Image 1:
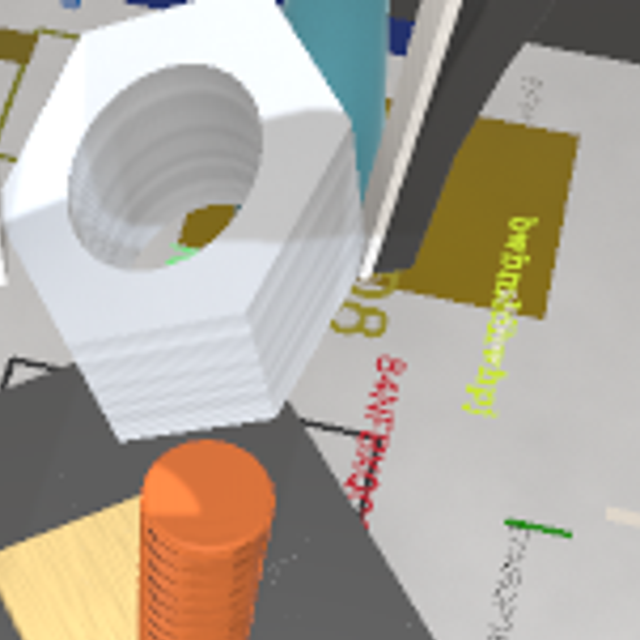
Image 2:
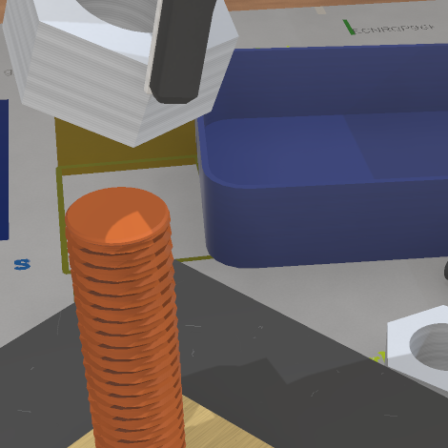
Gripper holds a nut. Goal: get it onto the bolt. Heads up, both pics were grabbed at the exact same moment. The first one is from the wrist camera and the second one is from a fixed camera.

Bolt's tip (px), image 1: [208, 492]
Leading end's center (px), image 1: [203, 293]
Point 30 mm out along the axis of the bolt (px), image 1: [225, 335]
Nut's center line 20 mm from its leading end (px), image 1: [162, 170]
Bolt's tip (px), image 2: [116, 212]
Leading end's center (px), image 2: [108, 70]
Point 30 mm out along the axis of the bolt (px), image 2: [104, 92]
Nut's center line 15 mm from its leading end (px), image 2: [124, 12]
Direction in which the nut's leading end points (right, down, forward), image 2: [-0.38, 0.62, 0.69]
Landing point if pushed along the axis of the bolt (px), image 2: [123, 220]
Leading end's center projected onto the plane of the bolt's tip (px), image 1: [186, 493]
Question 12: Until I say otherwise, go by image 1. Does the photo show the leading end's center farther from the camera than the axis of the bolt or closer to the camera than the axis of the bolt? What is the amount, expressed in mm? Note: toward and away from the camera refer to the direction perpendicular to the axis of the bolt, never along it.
Closer, 0.6 mm
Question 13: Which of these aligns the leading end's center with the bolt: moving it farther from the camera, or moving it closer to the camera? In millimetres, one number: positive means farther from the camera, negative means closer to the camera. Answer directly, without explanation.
0.6
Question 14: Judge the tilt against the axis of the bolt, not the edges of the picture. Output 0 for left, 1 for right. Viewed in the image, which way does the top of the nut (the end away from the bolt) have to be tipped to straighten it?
1
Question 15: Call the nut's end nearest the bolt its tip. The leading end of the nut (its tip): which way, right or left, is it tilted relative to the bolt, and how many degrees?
Right, 17°
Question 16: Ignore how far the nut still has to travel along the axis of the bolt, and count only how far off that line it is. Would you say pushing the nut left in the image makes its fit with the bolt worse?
Yes
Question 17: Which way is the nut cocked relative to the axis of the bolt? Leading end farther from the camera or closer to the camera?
Farther
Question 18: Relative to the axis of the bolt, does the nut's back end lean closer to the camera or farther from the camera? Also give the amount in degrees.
Closer, 14°
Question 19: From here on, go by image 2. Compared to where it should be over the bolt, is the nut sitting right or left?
right
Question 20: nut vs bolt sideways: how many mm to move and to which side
1.2 mm, left
